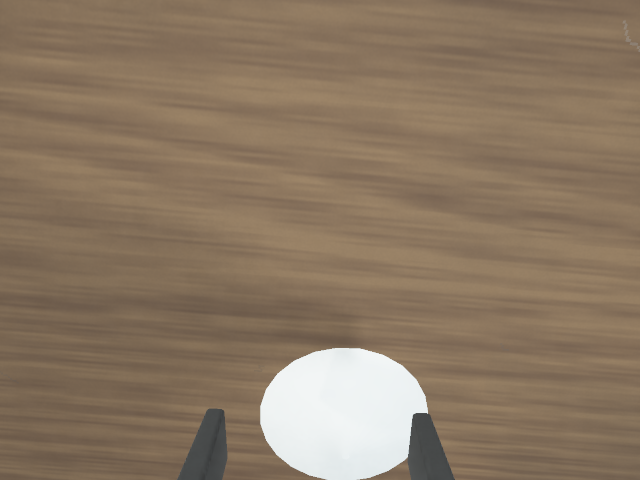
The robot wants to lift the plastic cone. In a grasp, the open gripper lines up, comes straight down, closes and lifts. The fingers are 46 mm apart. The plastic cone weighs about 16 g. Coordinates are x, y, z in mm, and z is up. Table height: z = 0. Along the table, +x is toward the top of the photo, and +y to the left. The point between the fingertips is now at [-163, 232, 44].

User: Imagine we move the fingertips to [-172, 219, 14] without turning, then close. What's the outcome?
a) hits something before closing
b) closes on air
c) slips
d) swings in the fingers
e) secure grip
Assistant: b

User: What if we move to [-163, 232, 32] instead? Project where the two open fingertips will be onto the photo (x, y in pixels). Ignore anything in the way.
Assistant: [235, 399] and [402, 402]

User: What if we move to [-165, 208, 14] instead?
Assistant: [321, 366] and [468, 369]

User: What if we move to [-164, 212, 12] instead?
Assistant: [309, 359] and [455, 362]

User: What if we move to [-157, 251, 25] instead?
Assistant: [171, 365] and [332, 368]

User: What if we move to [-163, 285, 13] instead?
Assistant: [76, 358] and [223, 361]

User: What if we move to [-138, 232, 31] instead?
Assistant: [228, 321] and [408, 325]
